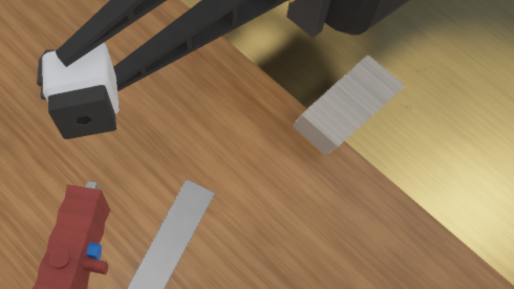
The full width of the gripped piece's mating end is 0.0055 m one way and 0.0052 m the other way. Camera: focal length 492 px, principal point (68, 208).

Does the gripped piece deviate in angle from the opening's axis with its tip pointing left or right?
Right
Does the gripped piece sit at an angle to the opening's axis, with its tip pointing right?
Yes
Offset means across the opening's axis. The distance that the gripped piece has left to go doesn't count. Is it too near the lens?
No
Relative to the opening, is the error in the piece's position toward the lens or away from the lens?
Away from the lens
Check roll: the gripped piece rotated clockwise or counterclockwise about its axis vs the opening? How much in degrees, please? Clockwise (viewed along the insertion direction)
Hard to tell from this view: probably between 5.0° clockwise and 24.0° counterclockwise. I'd look again from closer, or from another side.
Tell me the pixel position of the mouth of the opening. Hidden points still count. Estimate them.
(83, 121)
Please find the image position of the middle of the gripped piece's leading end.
(93, 185)
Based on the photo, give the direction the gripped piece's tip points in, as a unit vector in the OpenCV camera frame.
[0.30, -0.89, 0.36]
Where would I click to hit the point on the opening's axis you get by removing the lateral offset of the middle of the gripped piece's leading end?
(87, 174)
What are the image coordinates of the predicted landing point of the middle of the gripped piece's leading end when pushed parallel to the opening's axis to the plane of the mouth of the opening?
(89, 133)
